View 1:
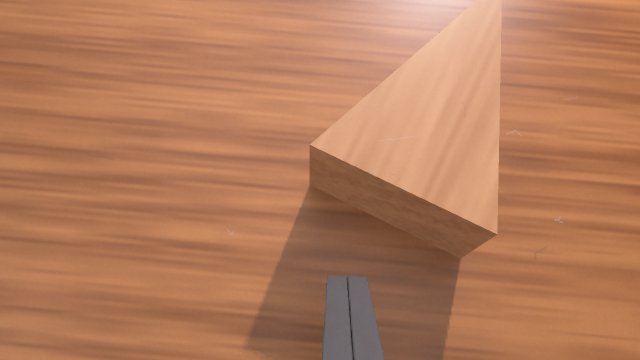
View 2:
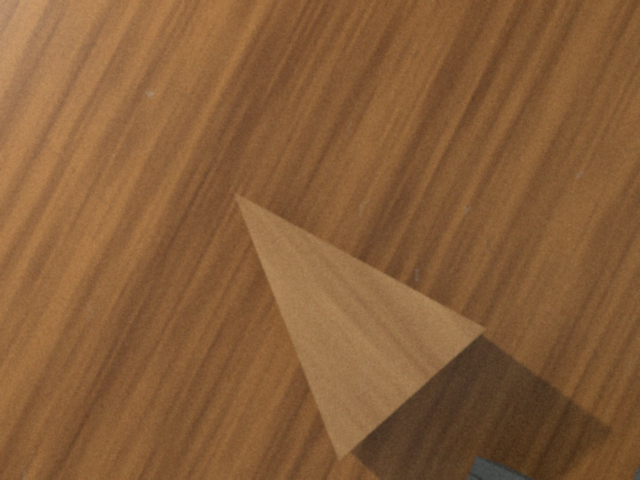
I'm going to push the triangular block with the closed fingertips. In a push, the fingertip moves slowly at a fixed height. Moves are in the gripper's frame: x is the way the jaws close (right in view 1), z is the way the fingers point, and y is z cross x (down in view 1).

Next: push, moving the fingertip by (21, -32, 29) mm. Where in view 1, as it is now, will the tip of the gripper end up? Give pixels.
(414, 156)

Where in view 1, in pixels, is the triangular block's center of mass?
(425, 136)

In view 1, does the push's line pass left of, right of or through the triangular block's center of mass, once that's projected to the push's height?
Through it

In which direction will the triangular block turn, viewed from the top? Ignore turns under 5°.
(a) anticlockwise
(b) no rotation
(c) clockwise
b

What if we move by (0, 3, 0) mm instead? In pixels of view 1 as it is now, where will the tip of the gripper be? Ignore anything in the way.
(345, 303)
